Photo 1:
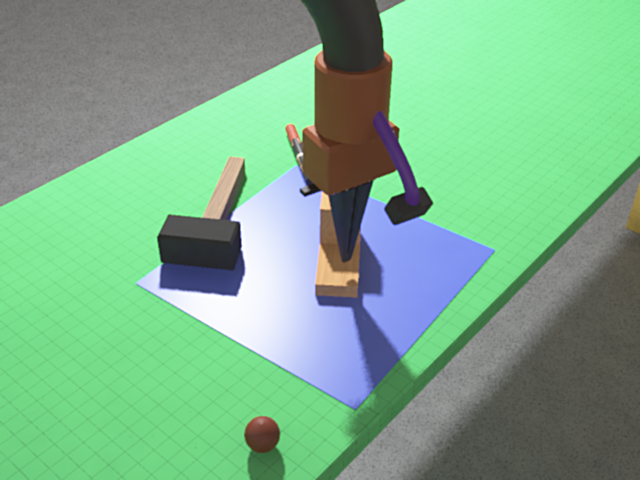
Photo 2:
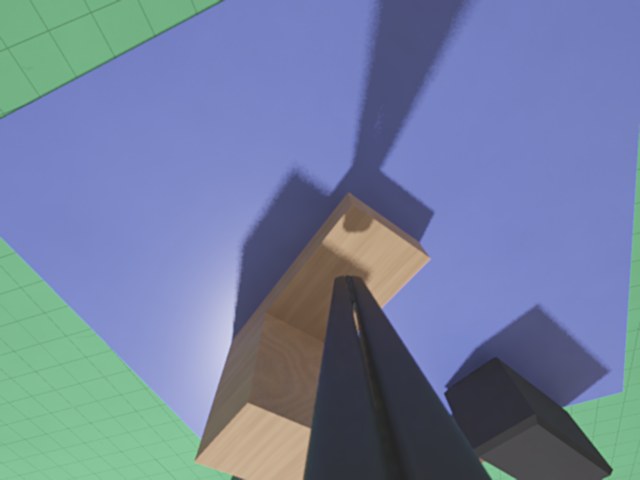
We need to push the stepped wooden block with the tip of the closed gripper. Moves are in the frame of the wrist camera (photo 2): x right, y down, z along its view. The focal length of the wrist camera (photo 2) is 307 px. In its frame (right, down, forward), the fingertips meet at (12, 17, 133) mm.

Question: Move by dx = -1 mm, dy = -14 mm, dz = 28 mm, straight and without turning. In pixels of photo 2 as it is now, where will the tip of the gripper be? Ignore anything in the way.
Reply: (341, 245)

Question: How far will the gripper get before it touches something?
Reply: About 16 mm

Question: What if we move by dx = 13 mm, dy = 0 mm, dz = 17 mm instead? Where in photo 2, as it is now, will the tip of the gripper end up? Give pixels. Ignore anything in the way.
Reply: (370, 274)

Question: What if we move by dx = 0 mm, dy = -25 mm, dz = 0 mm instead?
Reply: (347, 221)

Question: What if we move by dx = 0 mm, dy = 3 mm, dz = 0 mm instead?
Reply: (347, 286)

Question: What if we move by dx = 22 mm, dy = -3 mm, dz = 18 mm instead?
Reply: (389, 269)

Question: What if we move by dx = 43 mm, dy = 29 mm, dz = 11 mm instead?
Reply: (436, 337)
